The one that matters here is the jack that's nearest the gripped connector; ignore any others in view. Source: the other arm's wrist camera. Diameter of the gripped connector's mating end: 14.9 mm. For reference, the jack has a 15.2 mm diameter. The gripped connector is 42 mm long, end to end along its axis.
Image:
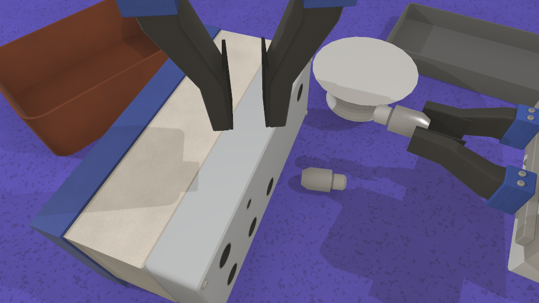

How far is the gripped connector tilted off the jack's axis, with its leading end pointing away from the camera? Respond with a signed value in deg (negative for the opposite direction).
7.9
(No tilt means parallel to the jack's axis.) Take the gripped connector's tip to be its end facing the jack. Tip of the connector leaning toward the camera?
No
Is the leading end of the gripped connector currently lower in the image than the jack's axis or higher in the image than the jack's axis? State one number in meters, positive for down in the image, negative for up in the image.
0.0012
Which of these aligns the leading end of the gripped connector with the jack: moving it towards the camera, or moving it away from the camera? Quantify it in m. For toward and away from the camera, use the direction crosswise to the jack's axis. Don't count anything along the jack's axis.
Unclear from this view: somewhere between 0.0180 m towards and 0.0020 m away. I'd look again from closer, or from another side.
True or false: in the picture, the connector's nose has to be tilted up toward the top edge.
False
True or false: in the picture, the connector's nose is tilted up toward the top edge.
True
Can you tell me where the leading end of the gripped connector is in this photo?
(374, 112)
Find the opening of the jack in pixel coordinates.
(299, 92)
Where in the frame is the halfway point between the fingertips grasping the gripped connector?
(416, 125)
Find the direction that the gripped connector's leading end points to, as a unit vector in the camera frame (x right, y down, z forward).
[-0.87, -0.35, 0.35]
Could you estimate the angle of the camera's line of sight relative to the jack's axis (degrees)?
79.1°
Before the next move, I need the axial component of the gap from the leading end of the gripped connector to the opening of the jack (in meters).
0.0640 m
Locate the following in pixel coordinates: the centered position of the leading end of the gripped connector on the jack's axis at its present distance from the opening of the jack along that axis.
(375, 110)
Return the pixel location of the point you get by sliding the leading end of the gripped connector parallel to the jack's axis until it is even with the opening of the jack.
(299, 93)
